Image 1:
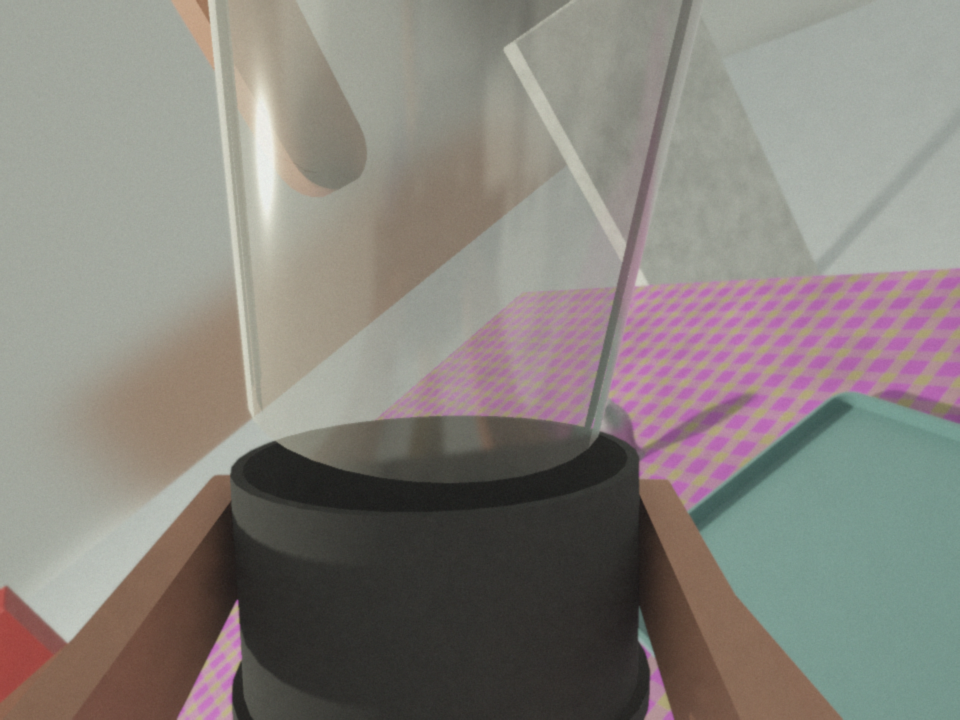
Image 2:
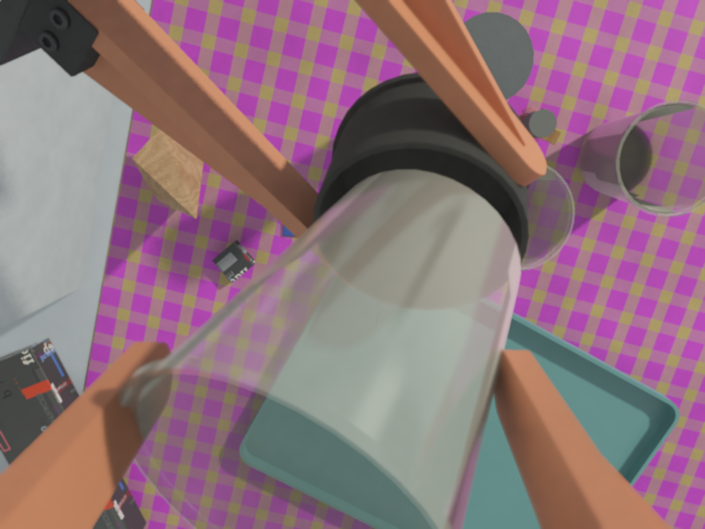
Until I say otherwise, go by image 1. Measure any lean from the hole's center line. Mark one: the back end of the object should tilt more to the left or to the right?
left
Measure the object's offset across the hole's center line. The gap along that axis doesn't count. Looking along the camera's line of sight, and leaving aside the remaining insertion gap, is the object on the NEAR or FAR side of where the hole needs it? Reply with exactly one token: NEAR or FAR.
FAR
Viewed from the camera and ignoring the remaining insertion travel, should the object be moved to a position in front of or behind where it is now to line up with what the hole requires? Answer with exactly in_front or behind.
in_front
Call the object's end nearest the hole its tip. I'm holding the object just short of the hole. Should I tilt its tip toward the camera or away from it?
Toward the camera.
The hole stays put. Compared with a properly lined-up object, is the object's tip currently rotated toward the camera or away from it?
The tip is rotated 13° away from the camera.
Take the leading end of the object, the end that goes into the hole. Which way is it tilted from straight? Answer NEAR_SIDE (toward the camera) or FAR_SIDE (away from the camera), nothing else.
FAR_SIDE
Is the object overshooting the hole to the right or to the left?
left
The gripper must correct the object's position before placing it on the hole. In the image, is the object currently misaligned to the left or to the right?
To the left
